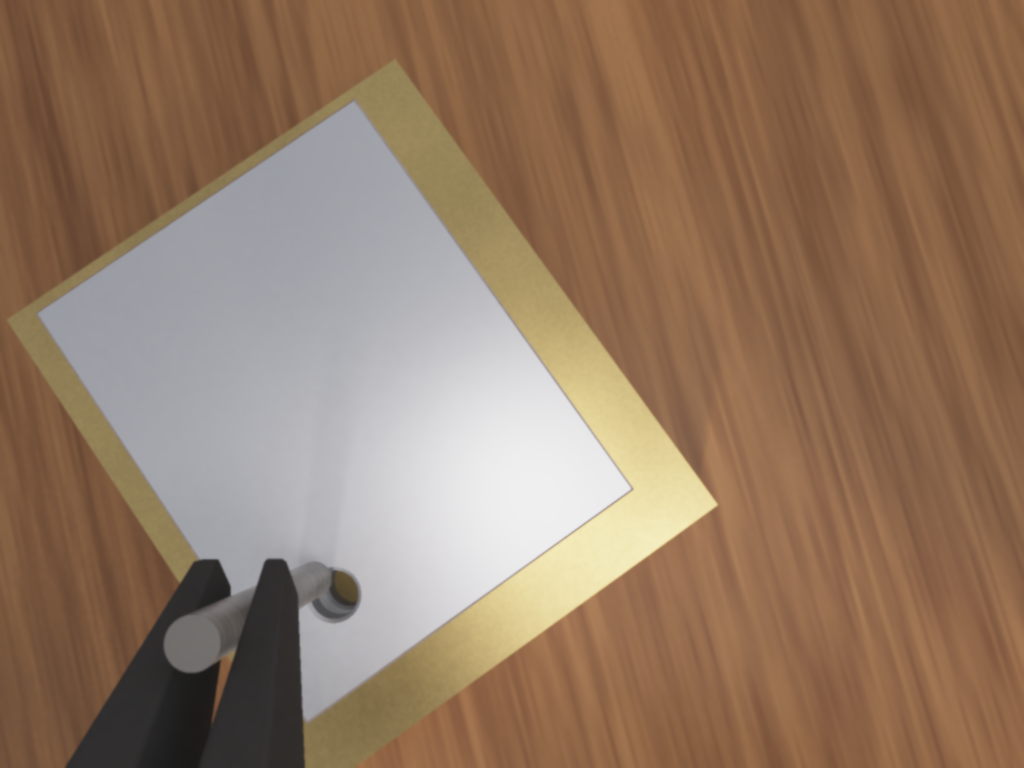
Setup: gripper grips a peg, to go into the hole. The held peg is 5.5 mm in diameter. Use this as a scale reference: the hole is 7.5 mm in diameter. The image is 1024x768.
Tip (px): (314, 579)
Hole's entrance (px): (333, 595)
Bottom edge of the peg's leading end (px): (313, 597)
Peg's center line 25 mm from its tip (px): (271, 601)
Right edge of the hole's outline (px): (357, 595)
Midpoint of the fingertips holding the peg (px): (248, 573)
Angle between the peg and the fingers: 53°
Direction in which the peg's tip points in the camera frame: [0.00, 0.10, 0.99]
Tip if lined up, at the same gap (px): (333, 595)
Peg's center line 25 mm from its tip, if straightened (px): (271, 601)
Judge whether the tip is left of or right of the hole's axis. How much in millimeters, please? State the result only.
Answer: 3 mm left
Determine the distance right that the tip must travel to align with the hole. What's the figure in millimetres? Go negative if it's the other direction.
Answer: 3
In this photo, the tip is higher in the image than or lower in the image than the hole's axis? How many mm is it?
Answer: 2 mm higher
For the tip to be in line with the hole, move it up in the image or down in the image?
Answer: Down
